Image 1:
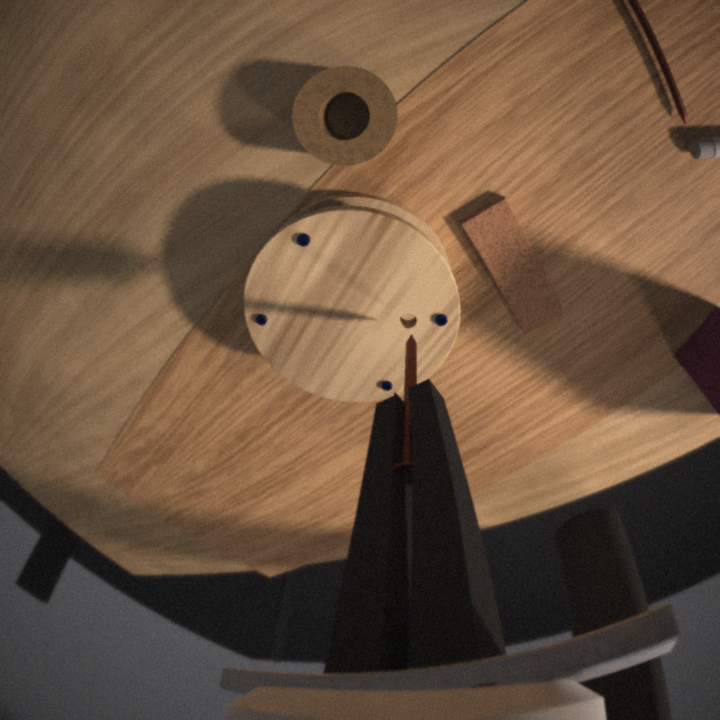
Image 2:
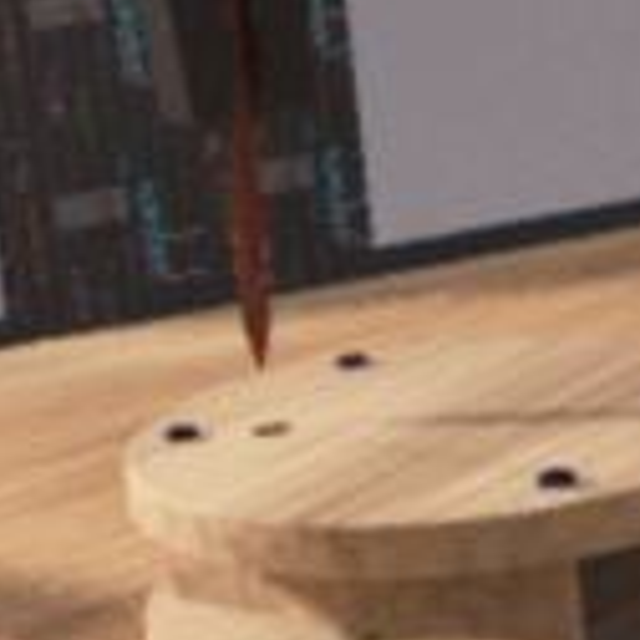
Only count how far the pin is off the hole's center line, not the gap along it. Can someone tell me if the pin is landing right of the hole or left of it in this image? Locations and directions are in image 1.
It's landing right of it.
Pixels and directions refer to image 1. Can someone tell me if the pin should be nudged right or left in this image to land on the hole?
It should be nudged left.
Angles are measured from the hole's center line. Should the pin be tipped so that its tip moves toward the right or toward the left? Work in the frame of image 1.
Its tip should move toward the left.
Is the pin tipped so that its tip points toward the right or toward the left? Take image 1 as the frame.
Its tip points toward the right.
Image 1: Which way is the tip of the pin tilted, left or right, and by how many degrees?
Right, 2 degrees
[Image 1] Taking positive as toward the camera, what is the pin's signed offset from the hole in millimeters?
-1.7 mm
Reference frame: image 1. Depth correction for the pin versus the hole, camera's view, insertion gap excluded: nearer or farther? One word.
nearer
